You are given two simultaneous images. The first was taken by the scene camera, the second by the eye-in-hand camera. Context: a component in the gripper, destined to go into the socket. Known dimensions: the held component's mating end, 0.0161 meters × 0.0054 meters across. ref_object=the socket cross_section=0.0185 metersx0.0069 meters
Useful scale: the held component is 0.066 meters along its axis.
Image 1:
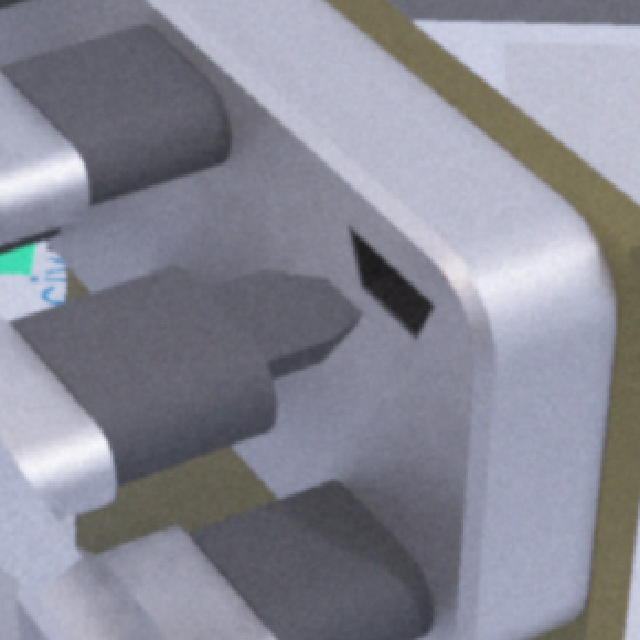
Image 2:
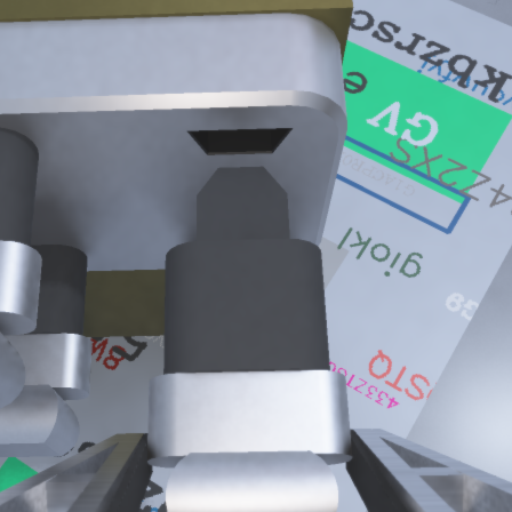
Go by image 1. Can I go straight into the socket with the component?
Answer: Yes. It's lined up and straight, so push it straight in.
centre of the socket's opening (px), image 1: (389, 288)
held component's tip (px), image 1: (344, 304)
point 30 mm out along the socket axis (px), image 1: (176, 363)
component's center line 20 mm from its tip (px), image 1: (202, 354)
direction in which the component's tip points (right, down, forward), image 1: [0.89, -0.29, 0.35]
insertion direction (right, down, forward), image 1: [0.89, -0.29, 0.35]
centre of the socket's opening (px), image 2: (239, 142)
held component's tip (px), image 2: (240, 171)
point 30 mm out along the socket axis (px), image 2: (244, 287)
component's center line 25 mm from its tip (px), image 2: (244, 295)
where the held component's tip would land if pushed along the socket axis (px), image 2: (239, 142)
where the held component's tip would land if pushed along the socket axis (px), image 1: (389, 288)

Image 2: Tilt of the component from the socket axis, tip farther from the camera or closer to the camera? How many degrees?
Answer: 0°
